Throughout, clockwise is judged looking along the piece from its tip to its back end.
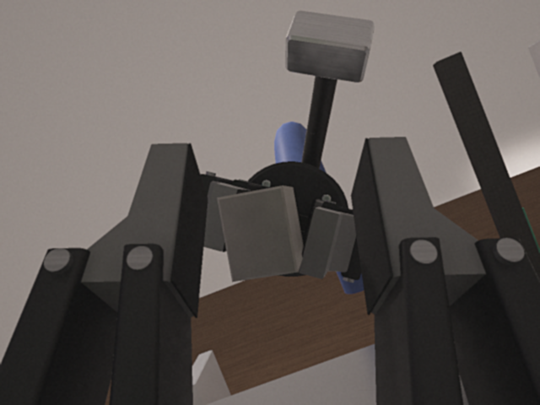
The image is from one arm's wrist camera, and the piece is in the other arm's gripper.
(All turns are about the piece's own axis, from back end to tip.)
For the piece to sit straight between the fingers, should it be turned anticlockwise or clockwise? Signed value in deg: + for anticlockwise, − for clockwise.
-24
